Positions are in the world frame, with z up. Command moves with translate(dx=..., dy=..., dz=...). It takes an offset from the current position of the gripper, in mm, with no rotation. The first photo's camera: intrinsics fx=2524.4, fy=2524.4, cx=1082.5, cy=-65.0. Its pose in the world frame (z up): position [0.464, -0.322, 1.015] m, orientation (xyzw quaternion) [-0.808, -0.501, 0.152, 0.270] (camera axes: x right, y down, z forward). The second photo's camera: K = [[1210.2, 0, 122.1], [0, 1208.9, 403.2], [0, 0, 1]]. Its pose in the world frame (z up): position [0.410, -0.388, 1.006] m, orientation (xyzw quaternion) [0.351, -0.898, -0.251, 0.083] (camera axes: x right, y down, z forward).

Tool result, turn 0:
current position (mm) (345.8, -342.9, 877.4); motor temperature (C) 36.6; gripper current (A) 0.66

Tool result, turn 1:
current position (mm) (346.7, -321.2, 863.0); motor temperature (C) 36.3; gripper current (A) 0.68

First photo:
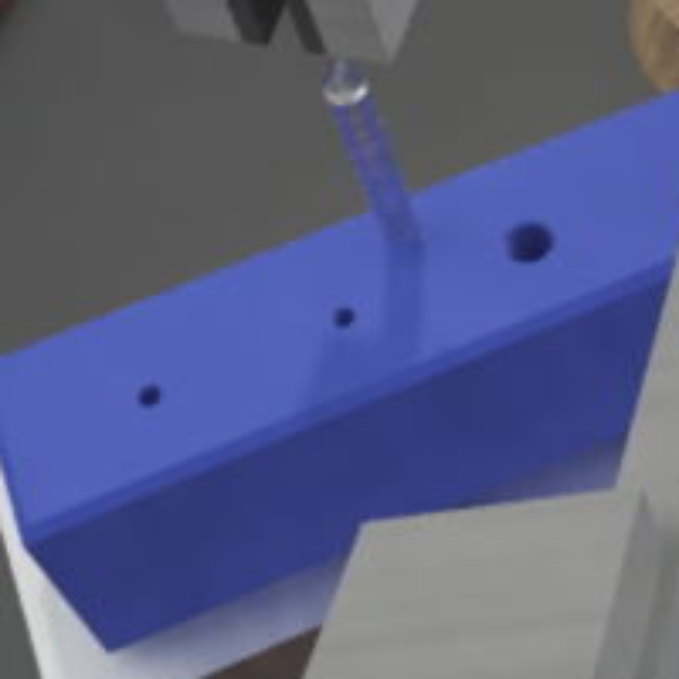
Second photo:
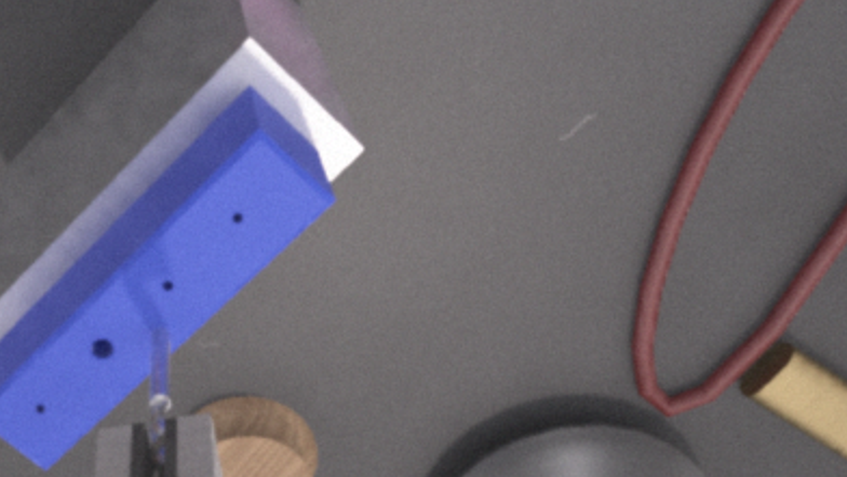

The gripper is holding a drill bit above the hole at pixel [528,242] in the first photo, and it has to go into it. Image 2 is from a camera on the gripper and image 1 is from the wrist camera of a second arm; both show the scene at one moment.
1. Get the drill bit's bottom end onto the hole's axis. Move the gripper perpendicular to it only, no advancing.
translate(dx=4.7, dy=9.2, dz=0.0)

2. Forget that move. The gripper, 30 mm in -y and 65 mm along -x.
translate(dx=-65.0, dy=-30.0, dz=0.0)

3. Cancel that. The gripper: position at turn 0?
(345.8, -342.9, 877.4)
